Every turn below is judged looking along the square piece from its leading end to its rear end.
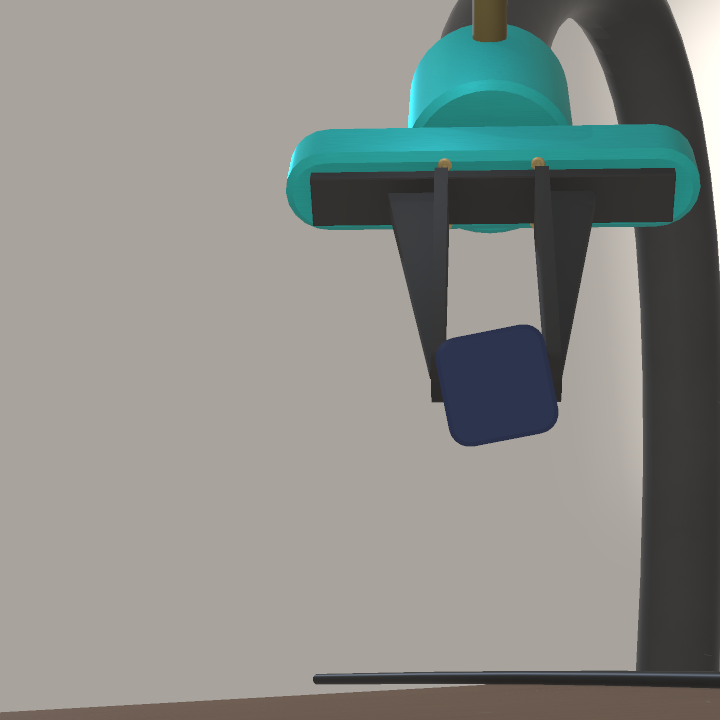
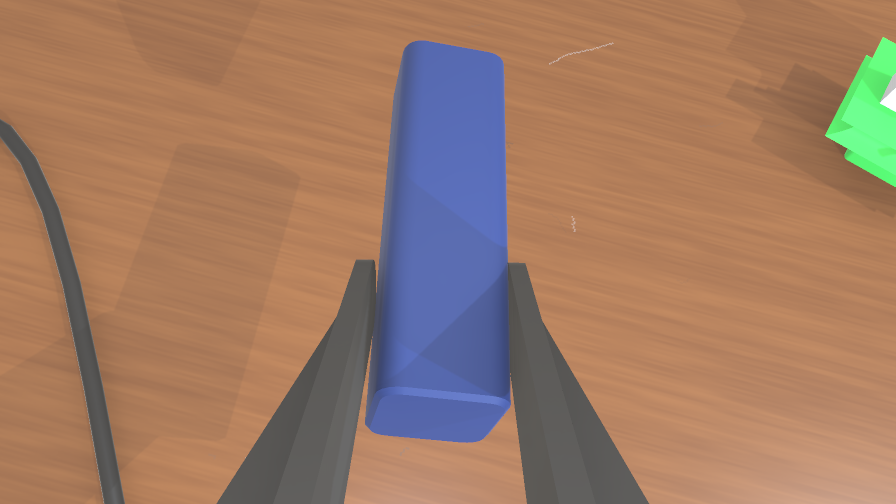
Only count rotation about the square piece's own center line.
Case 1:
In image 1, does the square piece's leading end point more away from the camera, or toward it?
toward

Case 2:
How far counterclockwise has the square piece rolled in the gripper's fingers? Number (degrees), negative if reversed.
11
